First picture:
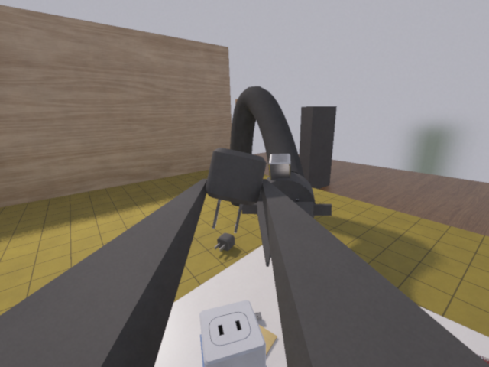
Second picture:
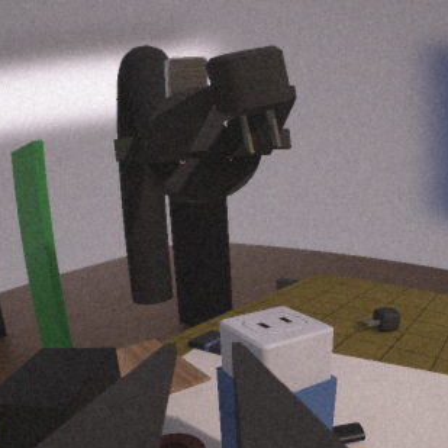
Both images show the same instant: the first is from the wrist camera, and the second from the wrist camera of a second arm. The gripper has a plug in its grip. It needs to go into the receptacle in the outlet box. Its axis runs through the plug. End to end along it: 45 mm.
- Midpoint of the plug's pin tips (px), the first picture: (224, 229)
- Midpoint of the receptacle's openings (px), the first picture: (229, 327)
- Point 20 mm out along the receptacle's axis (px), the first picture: (228, 305)
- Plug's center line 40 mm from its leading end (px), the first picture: (239, 161)
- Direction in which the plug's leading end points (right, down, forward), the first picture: [-0.21, 0.98, 0.06]
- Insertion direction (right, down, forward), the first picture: [0.03, 0.96, 0.29]
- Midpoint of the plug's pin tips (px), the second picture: (263, 148)
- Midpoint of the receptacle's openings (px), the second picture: (274, 322)
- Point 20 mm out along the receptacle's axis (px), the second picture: (274, 281)
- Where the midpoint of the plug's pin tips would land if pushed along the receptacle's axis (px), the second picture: (269, 319)
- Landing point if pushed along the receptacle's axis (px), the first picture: (230, 334)
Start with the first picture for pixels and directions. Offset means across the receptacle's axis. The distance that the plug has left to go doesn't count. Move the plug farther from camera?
Yes
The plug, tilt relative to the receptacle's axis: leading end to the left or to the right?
Left
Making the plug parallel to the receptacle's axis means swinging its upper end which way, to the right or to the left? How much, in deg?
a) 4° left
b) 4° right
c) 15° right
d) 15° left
d
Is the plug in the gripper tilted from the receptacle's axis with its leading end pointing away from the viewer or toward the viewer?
Toward
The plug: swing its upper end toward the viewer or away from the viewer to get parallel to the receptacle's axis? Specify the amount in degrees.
Toward, 12°
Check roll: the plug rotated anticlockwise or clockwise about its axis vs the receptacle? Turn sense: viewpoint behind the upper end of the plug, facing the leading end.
Clockwise
